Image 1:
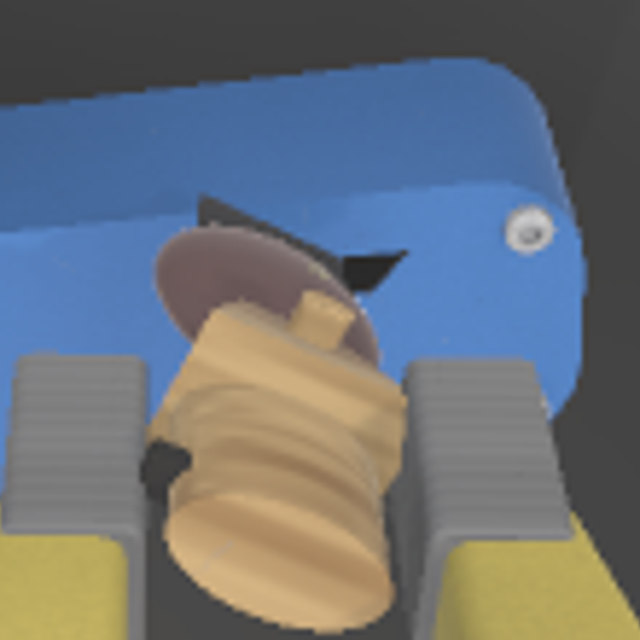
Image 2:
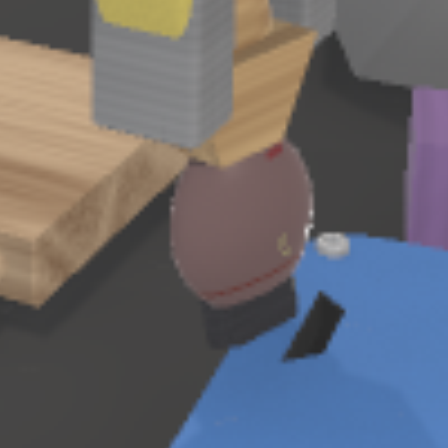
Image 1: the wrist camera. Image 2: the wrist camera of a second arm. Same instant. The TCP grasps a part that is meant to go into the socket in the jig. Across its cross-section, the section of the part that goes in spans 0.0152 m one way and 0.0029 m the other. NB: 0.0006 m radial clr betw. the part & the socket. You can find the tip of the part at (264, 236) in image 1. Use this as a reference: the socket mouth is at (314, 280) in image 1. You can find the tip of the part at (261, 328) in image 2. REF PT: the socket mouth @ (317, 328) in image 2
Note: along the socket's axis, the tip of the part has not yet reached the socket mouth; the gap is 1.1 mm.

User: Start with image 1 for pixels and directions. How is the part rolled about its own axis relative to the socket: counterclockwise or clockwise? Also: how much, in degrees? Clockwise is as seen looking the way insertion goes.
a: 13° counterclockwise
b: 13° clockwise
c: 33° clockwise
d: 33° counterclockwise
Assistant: c
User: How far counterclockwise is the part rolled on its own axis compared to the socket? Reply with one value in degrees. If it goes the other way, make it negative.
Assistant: -33
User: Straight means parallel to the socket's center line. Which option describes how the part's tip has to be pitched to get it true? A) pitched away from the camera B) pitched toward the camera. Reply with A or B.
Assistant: B
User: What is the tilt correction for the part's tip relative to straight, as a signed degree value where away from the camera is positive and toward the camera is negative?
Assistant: -11°
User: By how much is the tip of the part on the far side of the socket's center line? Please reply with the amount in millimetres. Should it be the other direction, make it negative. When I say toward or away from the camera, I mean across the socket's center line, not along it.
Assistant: -6.4
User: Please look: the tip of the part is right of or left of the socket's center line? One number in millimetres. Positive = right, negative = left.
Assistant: -4.4
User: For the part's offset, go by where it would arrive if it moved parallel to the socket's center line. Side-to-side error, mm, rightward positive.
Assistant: -4.4 mm
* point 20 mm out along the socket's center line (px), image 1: (326, 411)
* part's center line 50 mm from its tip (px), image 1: (278, 519)
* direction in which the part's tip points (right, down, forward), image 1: [0.02, -0.54, 0.84]
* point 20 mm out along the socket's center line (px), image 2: (325, 194)
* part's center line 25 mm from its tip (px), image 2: (232, 154)
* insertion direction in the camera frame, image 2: [-0.05, 0.86, 0.50]
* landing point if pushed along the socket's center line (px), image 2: (260, 336)
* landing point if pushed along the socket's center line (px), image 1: (264, 229)
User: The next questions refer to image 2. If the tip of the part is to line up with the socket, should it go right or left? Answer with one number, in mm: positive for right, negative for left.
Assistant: +7.4
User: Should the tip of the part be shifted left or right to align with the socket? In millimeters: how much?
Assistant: right, 7.4 mm
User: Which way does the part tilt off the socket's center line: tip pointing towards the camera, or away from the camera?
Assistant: towards
